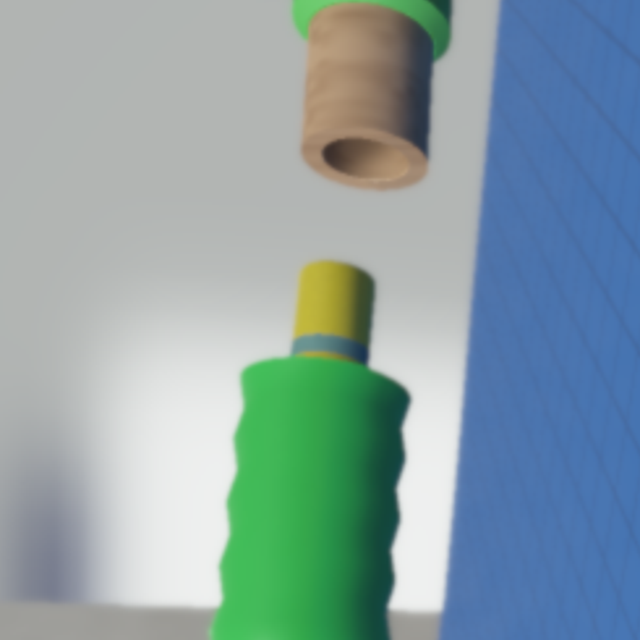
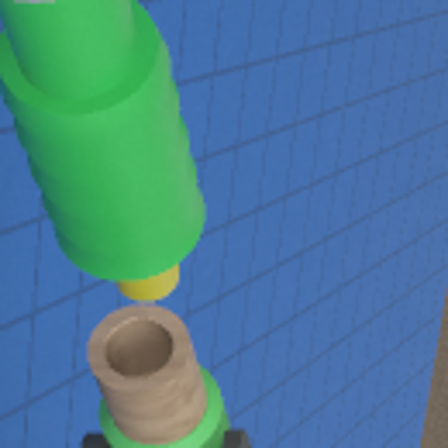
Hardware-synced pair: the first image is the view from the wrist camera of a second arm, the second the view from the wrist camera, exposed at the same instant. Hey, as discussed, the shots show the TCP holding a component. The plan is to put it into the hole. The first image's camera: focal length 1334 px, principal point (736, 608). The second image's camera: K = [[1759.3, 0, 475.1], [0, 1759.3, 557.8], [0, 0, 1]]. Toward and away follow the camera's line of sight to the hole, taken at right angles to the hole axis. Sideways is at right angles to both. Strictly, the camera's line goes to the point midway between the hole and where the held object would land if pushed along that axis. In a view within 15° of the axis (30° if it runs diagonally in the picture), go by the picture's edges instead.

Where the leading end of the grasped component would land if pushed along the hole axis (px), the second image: (164, 326)
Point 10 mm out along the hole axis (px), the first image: (359, 265)

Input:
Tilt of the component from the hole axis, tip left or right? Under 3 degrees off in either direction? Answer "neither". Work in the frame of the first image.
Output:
neither

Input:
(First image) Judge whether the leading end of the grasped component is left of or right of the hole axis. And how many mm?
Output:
Left, 1.7 mm

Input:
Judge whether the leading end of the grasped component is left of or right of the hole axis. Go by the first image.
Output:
Left
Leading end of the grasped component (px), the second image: (147, 275)
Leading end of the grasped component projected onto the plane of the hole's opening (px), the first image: (344, 174)
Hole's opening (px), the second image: (138, 347)

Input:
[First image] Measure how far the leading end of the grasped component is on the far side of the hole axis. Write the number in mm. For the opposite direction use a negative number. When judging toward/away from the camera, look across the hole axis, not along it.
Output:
3.2

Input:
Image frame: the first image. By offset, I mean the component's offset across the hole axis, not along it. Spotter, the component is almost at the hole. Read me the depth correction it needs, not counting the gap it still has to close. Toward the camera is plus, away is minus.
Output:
+3.2 mm
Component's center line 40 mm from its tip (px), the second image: (67, 16)
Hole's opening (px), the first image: (365, 160)
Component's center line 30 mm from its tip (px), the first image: (306, 603)
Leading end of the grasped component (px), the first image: (338, 277)

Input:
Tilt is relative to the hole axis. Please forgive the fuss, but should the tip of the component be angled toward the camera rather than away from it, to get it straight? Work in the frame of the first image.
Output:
Yes
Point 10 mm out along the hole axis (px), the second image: (120, 296)

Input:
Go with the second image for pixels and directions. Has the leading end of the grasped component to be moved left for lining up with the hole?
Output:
Yes

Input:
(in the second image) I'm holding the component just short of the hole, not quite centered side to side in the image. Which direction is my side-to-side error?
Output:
Rightward.
